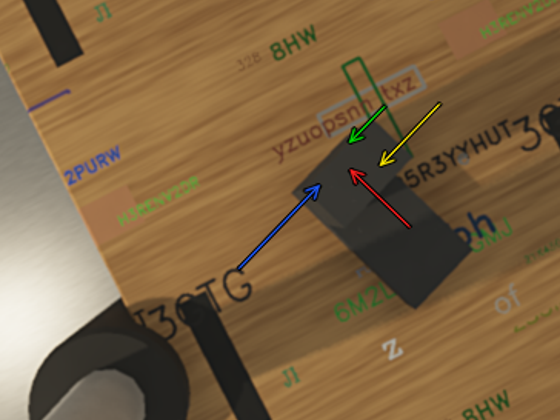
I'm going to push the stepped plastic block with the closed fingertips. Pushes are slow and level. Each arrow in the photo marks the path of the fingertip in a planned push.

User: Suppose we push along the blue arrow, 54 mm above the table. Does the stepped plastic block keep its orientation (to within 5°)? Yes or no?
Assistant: No
